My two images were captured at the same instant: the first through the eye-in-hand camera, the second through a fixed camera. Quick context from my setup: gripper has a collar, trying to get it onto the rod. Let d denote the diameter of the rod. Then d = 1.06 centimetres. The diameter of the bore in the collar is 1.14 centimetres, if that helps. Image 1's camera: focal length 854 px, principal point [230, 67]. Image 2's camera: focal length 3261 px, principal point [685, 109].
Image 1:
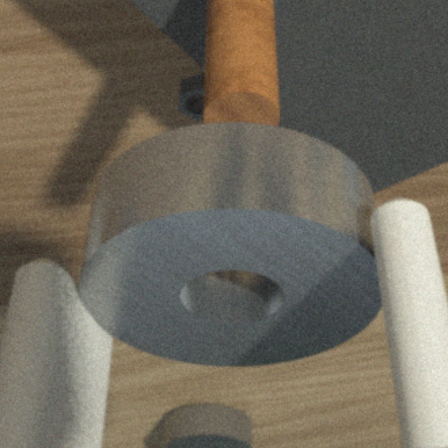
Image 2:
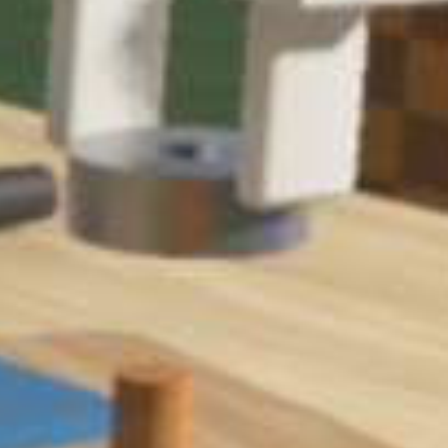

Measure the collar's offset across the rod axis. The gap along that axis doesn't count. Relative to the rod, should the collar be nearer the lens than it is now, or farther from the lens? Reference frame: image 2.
Nearer
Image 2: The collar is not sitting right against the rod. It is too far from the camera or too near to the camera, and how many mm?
Too far from the camera, by 3 mm.
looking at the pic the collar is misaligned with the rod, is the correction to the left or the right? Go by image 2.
to the left
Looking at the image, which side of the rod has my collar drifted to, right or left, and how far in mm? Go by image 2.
Right, 3 mm
